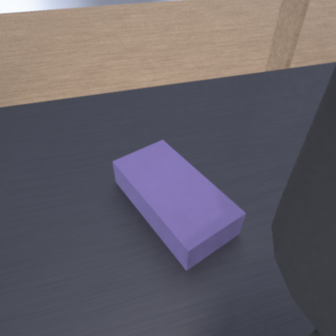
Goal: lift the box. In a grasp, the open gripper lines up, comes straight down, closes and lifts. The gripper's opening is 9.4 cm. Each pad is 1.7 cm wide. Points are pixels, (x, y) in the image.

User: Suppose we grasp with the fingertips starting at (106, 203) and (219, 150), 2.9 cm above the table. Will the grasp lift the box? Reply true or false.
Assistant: false
